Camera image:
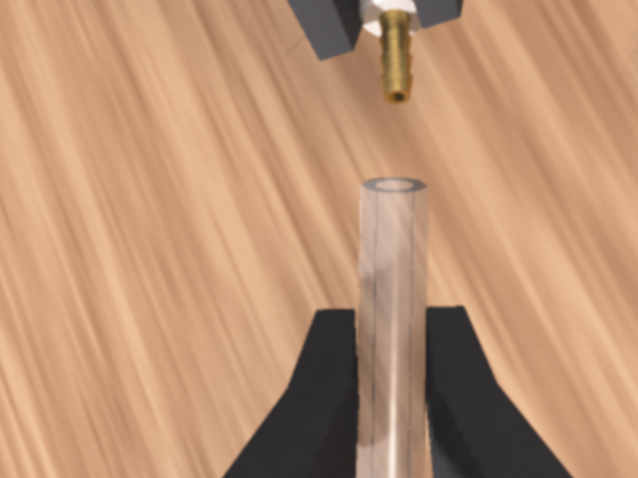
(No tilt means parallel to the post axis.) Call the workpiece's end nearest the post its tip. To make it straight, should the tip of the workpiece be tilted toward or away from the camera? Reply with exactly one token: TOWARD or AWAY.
AWAY
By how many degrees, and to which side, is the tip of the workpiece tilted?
3° to the right
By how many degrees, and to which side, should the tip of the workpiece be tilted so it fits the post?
3° to the left
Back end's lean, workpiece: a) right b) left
b
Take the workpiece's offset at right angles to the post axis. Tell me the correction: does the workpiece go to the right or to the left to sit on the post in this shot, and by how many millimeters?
To the right, 0.9 millimeters
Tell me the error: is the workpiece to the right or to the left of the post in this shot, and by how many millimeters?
To the left, 0.9 millimeters
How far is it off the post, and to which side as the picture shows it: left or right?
0.9 mm to the left
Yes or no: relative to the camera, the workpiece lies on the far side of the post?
No
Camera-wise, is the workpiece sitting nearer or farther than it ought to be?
nearer
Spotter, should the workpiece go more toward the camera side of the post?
No
